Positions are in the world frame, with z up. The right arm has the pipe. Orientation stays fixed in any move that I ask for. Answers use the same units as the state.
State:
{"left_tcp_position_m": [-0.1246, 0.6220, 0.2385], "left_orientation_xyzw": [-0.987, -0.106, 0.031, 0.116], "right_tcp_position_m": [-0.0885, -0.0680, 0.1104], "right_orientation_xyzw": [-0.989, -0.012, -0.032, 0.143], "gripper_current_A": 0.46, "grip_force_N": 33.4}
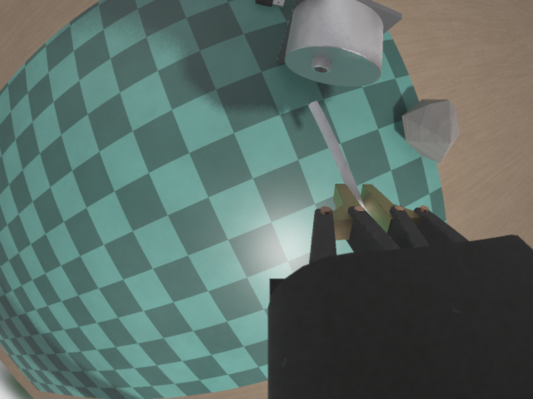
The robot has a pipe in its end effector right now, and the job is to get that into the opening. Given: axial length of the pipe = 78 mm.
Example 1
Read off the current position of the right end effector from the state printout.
[-0.0885, -0.0680, 0.1104]

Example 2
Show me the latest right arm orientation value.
[-0.989, -0.012, -0.032, 0.143]
